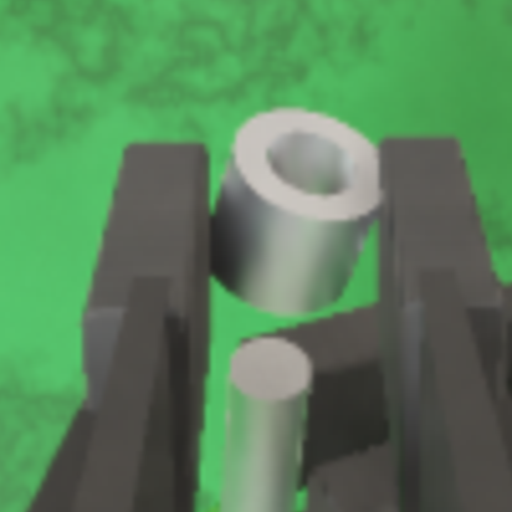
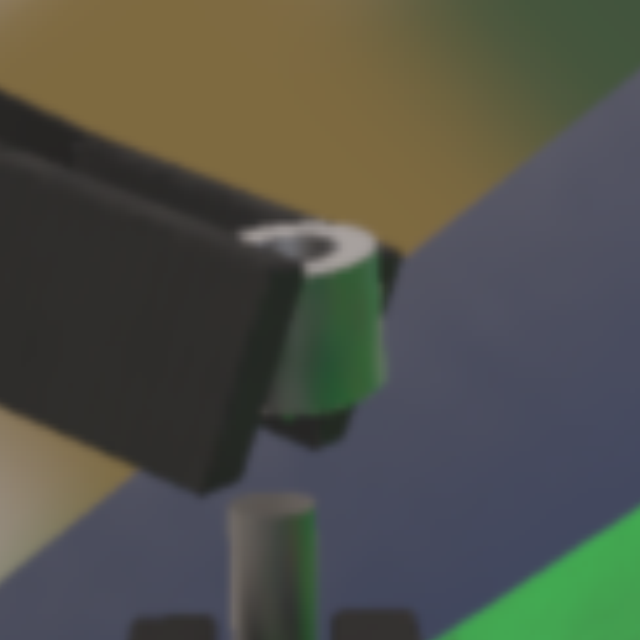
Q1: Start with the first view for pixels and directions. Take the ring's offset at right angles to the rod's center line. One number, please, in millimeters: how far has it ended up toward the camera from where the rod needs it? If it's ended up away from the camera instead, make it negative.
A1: -4 mm
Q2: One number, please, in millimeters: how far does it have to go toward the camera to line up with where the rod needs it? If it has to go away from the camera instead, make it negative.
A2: +4 mm
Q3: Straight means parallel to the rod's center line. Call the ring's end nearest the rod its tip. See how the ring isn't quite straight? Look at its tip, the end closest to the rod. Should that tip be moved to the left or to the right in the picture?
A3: Right
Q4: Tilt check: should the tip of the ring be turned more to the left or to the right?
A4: right
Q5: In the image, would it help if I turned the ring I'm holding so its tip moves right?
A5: Yes
